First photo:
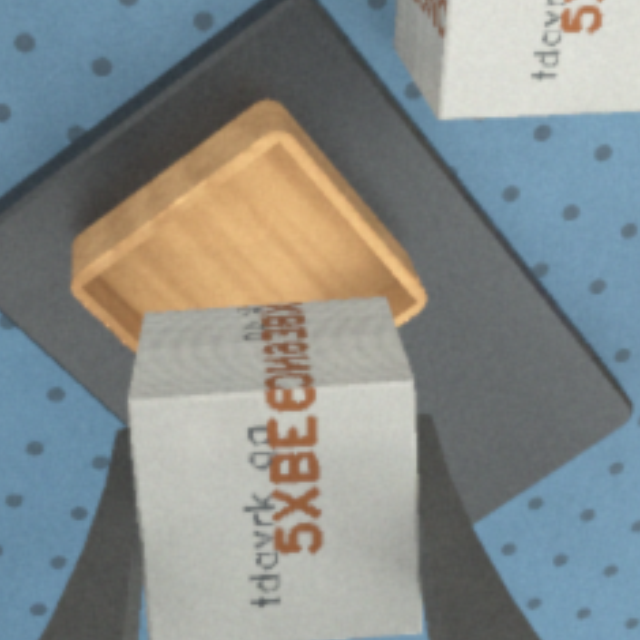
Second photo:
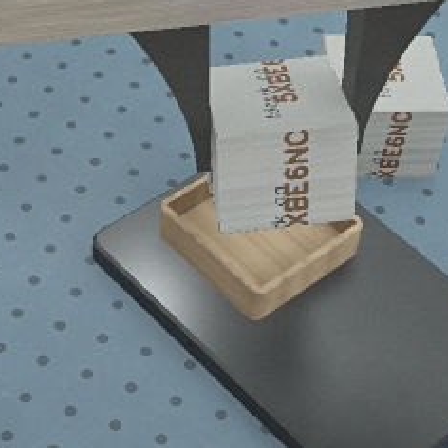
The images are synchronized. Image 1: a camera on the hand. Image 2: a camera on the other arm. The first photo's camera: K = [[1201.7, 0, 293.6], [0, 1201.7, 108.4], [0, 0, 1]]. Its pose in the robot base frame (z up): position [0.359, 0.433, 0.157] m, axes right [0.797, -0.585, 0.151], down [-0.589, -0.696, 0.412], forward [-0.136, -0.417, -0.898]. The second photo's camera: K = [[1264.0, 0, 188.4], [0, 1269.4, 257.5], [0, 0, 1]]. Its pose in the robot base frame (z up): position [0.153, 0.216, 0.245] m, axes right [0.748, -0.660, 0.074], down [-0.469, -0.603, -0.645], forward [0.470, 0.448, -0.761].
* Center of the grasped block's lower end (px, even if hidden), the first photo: x=272, y=414
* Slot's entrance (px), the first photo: x=254, y=295
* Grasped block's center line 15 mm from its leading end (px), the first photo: x=276, y=473
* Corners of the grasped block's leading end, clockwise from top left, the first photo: x=149, y=314, x=381, y=298, x=389, y=509, x=166, y=525
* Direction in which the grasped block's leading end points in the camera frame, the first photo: [-0.05, -0.21, 0.98]
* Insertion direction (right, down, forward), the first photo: [-0.15, -0.41, 0.90]
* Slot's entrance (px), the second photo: x=262, y=213
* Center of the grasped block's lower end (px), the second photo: x=275, y=190
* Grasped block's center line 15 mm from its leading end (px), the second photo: x=275, y=134
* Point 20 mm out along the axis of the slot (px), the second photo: x=272, y=155
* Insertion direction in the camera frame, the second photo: [-0.07, 0.65, 0.76]
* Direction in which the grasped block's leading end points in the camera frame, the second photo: [0.05, 0.79, 0.61]
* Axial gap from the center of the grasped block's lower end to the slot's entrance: 16.3 mm
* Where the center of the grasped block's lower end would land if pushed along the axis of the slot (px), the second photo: x=267, y=236
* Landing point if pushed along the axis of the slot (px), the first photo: x=256, y=339
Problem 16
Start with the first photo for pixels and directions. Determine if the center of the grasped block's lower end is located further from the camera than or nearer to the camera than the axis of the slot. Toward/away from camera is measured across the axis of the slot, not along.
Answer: Further
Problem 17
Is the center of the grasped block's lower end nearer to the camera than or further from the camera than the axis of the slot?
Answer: Further
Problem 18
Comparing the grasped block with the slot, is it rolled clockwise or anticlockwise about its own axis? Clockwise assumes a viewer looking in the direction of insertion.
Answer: Clockwise
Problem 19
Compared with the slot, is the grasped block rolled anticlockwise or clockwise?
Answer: Clockwise
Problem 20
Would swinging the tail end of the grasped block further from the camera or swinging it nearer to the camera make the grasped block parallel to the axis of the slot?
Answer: Further
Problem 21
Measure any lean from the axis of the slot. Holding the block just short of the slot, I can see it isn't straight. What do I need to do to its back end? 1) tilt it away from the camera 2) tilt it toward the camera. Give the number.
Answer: 1
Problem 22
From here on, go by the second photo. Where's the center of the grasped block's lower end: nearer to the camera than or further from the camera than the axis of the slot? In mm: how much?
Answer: Nearer, 7.2 mm
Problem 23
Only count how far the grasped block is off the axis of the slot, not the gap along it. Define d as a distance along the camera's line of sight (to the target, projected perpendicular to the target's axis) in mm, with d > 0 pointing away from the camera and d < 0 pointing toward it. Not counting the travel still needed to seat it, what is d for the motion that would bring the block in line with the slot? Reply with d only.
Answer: 7.2
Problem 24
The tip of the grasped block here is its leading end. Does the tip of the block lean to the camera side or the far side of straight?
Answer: It leans to the camera side, by 10.9°.
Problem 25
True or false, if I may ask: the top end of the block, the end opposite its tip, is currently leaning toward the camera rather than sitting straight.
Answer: False
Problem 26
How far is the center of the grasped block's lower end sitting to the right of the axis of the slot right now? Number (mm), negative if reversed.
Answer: 2.1
